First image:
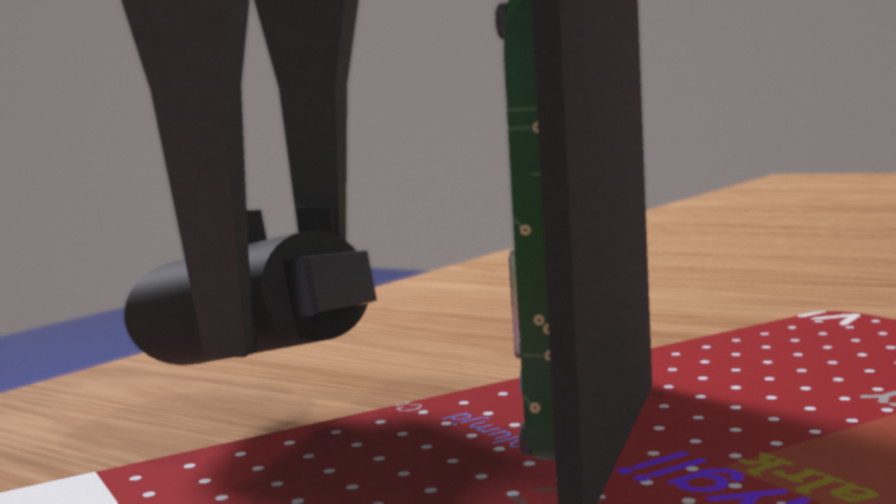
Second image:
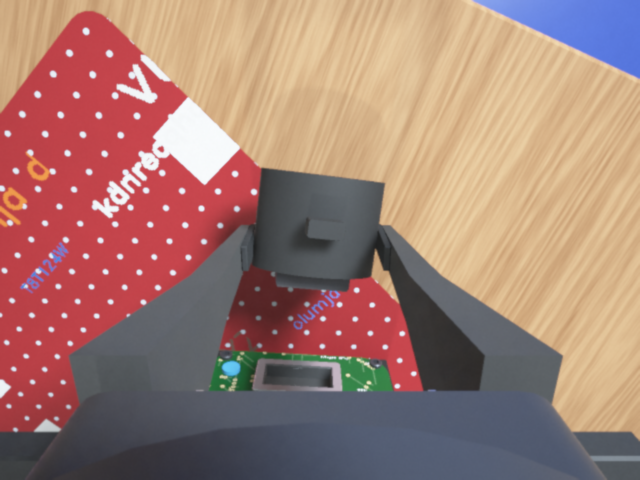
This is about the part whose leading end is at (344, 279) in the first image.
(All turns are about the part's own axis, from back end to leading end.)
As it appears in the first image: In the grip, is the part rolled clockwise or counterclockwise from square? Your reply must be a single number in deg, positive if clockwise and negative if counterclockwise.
+7.7
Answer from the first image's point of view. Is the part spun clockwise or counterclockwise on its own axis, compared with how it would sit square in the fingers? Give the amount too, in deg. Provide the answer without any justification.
7.7° clockwise
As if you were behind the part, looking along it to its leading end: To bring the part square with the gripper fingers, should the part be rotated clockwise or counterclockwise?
clockwise
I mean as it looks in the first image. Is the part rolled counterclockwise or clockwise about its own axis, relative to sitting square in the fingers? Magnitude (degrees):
7.7° clockwise
